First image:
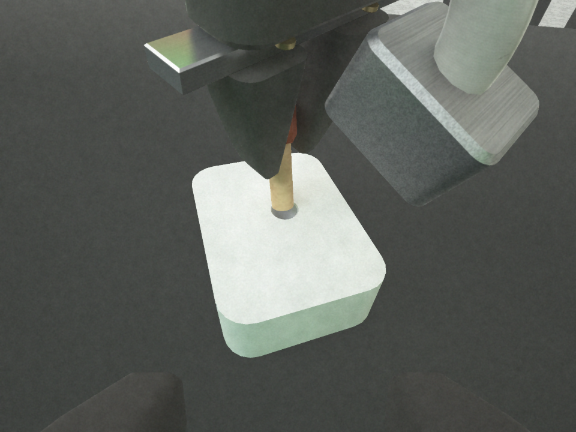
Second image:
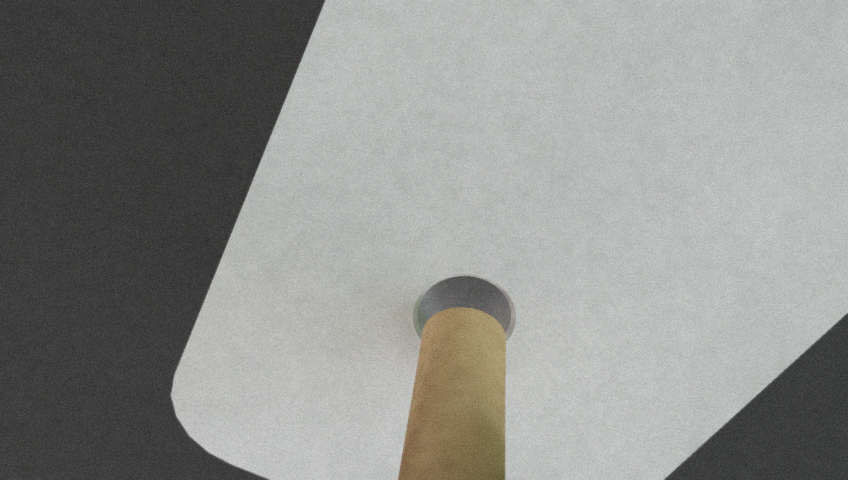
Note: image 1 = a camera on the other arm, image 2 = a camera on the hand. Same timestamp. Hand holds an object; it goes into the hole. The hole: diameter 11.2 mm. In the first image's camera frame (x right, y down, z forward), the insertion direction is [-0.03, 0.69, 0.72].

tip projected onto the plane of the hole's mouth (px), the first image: [282, 207]
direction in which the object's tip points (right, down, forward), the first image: [0.05, 0.81, 0.59]

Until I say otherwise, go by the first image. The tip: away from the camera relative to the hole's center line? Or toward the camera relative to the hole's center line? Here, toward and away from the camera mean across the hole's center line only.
away

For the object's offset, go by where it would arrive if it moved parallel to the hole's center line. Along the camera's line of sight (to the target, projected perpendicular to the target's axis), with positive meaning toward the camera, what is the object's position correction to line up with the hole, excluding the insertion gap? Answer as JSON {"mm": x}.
{"mm": 0.9}
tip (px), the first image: [282, 204]
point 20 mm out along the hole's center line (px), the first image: [286, 173]
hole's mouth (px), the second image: [464, 318]
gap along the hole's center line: 2.0 mm
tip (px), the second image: [463, 337]

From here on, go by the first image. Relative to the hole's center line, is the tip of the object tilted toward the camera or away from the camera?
toward

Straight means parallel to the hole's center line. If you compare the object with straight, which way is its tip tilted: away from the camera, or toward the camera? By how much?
Toward the camera, 10 degrees
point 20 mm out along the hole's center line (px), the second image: [465, 454]
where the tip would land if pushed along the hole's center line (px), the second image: [463, 327]

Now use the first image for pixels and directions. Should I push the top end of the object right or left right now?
Right

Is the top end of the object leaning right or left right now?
Left
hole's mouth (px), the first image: [284, 209]
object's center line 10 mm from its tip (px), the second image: [457, 410]
